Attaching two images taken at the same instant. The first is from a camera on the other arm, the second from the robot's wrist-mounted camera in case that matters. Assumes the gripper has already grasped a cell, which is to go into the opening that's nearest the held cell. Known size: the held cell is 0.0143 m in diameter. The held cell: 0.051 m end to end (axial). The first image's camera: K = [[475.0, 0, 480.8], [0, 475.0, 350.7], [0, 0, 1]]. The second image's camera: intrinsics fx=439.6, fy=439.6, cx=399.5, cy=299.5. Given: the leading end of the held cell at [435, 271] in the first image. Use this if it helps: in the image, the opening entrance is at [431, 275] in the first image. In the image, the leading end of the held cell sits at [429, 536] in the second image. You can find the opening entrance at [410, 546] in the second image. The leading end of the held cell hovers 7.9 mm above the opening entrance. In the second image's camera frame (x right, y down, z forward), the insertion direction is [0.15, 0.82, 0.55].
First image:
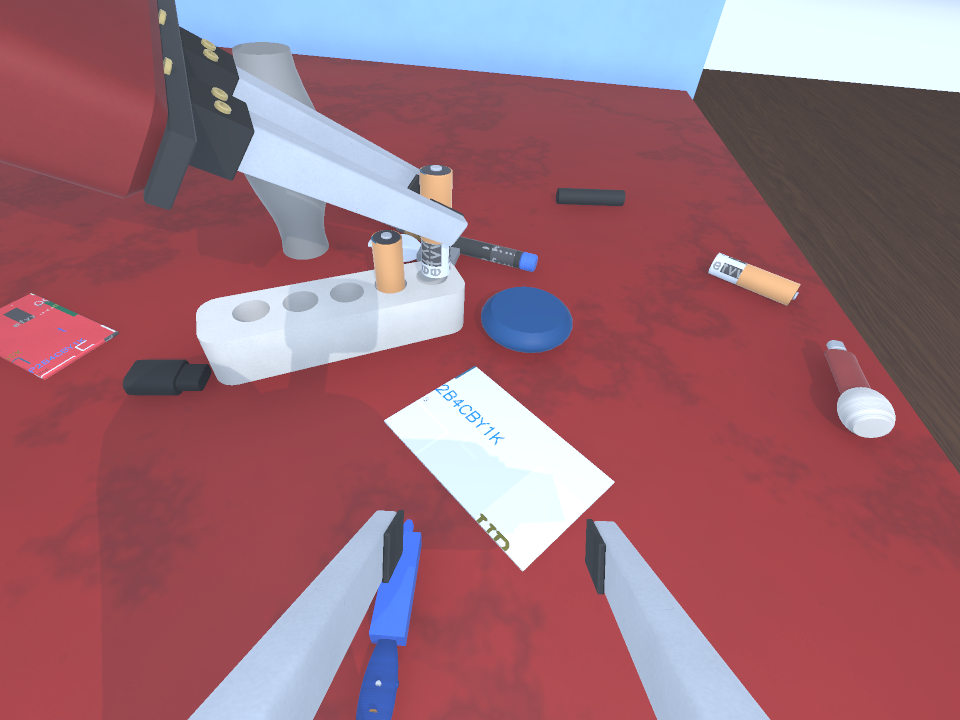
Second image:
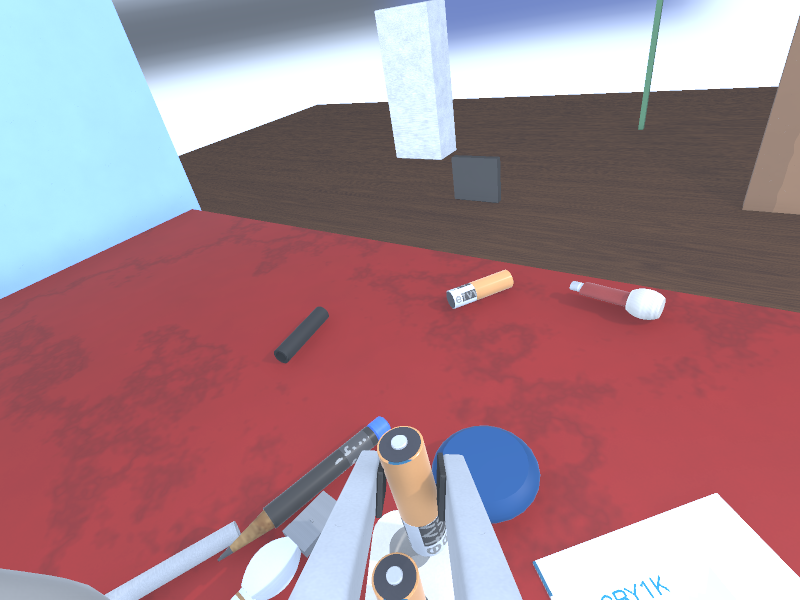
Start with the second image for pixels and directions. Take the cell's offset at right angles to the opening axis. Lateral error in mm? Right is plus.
7.3 mm

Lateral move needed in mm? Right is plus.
-7.3 mm

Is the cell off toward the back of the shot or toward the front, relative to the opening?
Toward the front

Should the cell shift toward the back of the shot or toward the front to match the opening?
Toward the back

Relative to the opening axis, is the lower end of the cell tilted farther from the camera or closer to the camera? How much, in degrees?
3° closer
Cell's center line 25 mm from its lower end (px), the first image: [435, 224]
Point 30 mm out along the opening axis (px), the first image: [431, 223]
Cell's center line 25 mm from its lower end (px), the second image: [415, 494]
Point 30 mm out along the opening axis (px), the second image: [398, 500]
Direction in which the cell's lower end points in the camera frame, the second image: [0.21, 0.83, 0.51]
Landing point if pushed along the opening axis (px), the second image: [431, 547]
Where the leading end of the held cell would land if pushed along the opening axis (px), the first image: [435, 284]
